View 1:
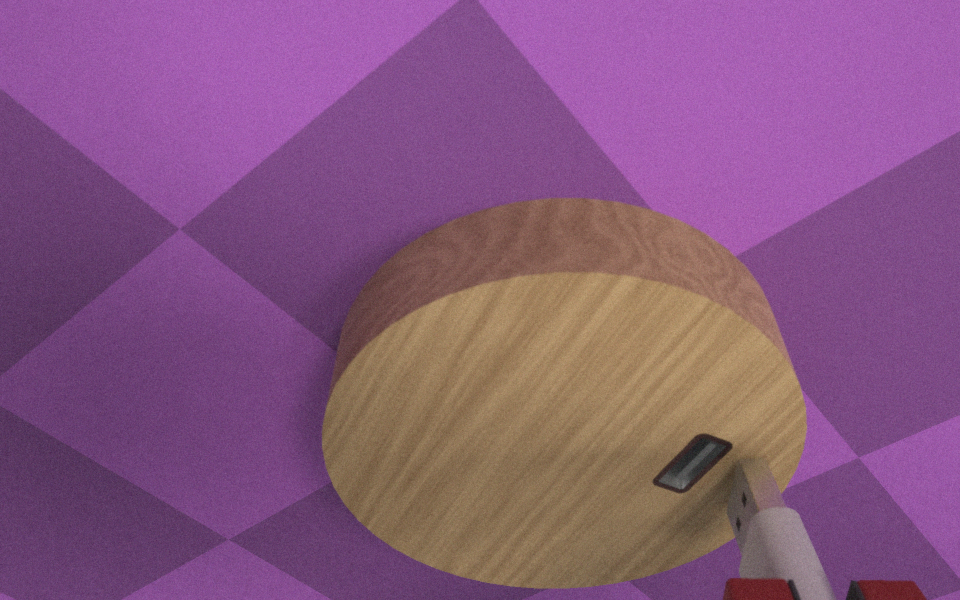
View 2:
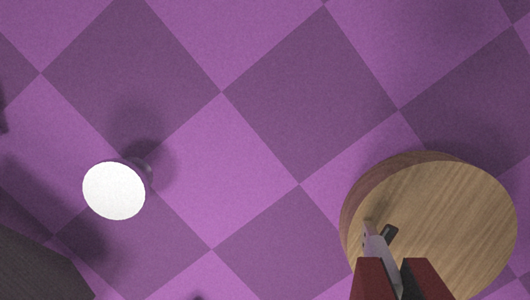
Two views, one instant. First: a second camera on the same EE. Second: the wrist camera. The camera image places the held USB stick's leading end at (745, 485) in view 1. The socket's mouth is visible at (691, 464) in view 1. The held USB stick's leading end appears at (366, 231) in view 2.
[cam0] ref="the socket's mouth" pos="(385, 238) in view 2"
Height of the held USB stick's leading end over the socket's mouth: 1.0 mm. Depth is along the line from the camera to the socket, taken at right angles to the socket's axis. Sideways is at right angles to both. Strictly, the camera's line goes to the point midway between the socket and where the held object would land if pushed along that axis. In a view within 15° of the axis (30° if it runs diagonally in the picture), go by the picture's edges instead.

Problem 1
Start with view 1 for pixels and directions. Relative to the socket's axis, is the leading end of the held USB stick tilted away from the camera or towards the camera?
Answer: away
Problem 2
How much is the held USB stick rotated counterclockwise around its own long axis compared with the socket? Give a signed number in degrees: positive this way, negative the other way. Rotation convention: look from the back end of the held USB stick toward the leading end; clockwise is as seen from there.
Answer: 25
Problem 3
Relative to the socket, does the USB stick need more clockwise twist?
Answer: Yes.
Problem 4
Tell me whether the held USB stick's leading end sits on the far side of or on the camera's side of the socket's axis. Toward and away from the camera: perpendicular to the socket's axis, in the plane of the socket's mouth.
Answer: far side
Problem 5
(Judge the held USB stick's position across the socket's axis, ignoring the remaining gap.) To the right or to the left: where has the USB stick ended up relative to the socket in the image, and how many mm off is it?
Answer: To the right, 7.4 mm
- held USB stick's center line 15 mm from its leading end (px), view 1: (773, 558)
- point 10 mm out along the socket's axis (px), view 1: (703, 516)
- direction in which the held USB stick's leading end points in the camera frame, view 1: [-0.02, -0.53, 0.85]
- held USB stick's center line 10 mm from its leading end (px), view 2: (372, 246)
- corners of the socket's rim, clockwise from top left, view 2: (387, 225), (396, 229), (382, 251), (373, 247)
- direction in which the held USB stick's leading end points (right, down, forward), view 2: [0.04, -0.40, 0.92]
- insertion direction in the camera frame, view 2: [0.01, -0.27, 0.96]
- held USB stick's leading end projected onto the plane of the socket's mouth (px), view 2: (365, 230)
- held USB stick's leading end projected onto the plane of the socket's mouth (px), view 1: (744, 480)
